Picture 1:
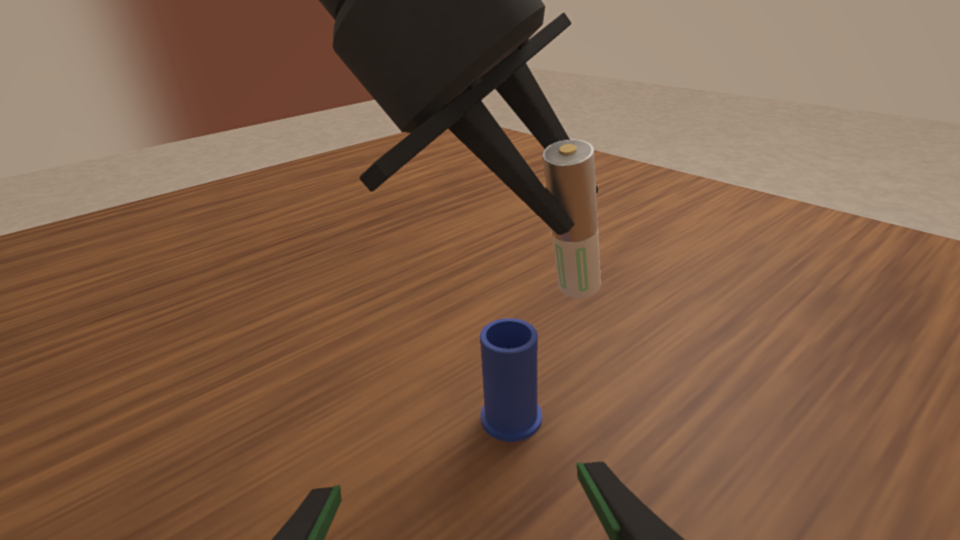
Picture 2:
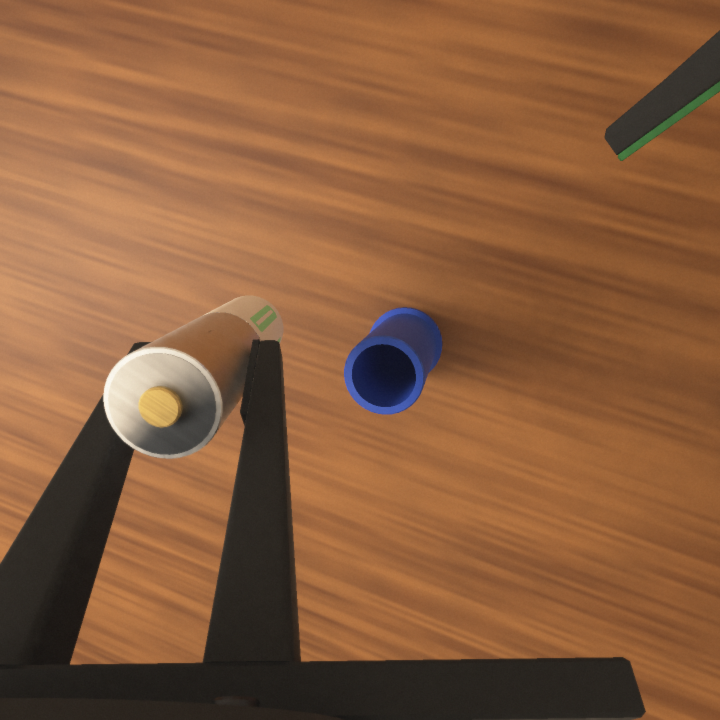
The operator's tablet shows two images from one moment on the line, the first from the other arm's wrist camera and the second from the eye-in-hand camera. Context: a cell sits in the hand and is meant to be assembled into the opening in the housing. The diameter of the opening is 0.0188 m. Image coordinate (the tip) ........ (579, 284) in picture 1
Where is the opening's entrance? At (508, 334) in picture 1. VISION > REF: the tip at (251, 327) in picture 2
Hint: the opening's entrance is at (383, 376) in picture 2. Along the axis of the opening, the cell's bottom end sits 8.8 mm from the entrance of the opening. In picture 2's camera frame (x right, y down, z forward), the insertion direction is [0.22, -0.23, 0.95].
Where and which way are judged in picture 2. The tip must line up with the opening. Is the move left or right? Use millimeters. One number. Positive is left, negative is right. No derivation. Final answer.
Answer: -36.3
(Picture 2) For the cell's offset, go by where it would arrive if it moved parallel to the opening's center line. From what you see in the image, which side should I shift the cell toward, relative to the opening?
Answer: The right
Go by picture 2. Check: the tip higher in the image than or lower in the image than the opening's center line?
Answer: higher
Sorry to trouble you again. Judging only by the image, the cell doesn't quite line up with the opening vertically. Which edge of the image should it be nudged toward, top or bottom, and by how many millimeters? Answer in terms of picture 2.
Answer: Bottom, 14.2 mm
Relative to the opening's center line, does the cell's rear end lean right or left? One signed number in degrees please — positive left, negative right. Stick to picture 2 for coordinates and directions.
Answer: -13
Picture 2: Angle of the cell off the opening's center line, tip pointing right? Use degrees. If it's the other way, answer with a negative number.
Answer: -13
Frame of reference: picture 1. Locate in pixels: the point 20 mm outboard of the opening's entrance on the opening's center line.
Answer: (507, 293)
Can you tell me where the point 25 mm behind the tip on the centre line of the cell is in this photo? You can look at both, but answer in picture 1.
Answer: (575, 239)
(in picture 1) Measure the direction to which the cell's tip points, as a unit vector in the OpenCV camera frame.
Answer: [0.18, 0.75, 0.64]
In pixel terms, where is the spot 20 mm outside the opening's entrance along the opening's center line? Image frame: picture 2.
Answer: (369, 397)
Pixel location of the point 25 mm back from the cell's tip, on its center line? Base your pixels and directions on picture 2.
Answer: (228, 347)
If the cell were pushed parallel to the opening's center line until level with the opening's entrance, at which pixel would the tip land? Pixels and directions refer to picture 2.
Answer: (263, 322)
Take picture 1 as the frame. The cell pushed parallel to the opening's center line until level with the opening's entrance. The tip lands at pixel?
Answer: (578, 301)
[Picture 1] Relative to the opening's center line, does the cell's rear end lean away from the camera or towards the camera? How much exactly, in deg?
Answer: 11° towards
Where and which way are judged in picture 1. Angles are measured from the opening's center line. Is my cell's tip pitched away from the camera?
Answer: Yes.
